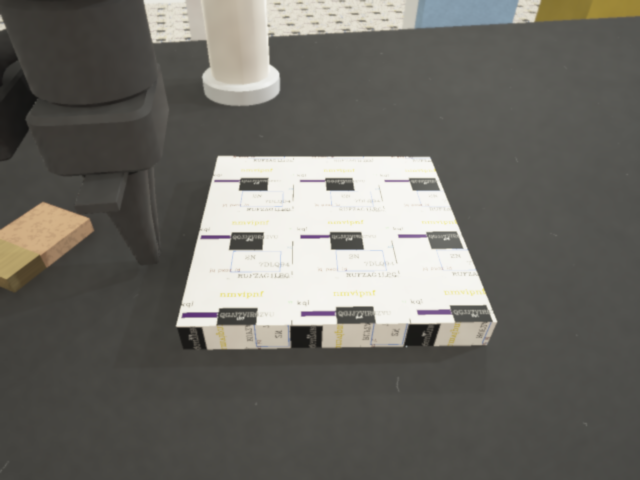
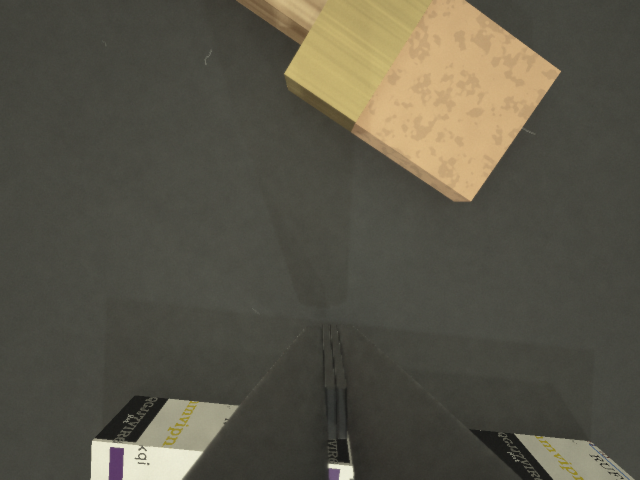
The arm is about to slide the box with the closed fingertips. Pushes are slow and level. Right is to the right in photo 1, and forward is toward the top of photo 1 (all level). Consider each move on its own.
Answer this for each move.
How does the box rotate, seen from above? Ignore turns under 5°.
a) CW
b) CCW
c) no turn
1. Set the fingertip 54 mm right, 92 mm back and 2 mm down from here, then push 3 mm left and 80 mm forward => a
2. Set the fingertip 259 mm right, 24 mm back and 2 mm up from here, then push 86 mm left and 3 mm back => a
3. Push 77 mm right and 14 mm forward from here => c
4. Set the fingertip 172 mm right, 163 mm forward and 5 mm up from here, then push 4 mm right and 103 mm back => a
